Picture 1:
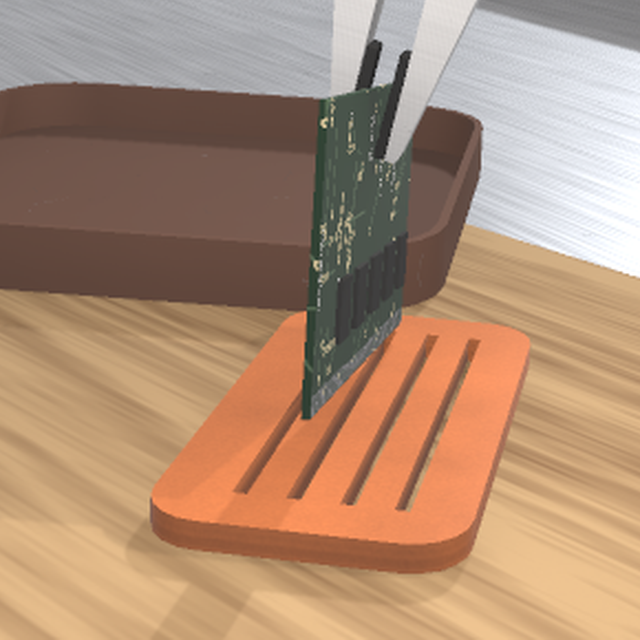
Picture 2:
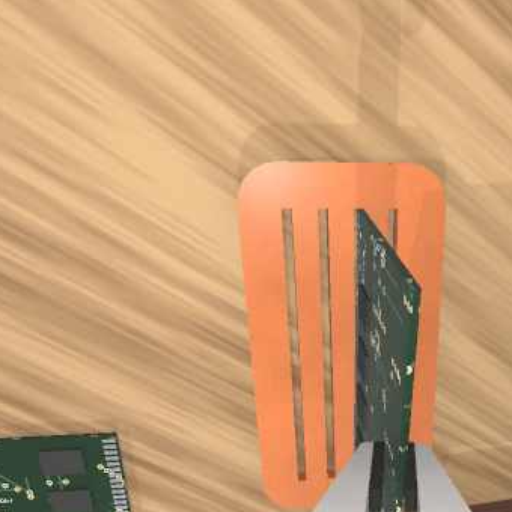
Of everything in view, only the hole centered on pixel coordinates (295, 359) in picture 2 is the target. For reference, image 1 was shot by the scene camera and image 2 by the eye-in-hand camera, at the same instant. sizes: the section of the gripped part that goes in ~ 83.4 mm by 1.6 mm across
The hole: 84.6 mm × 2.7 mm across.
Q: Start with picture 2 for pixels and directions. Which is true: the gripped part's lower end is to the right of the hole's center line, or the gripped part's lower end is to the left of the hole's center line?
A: Right

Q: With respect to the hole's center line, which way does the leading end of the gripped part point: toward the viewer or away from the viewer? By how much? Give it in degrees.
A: Toward, 8.2°

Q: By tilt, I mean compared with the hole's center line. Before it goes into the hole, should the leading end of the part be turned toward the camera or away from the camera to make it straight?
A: away
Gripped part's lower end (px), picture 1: (357, 365)
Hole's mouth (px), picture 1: (443, 413)
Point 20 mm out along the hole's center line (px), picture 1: (448, 318)
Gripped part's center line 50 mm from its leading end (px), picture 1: (372, 113)
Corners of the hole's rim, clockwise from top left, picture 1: (468, 340), (480, 341), (411, 509), (395, 507)
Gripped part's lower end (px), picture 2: (357, 360)
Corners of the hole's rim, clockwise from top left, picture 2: (281, 212), (291, 212), (306, 478), (298, 479)
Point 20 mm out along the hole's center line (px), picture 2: (299, 385)
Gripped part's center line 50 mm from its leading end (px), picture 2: (395, 470)
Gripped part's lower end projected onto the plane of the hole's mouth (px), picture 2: (352, 349)
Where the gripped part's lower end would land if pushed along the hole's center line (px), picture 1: (355, 409)
